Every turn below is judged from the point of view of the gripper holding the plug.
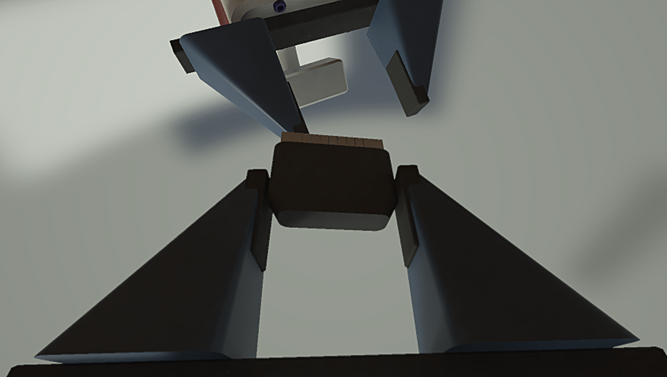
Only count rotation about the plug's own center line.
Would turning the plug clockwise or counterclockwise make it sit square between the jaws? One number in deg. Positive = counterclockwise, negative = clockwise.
8.1
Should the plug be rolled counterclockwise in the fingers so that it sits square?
yes
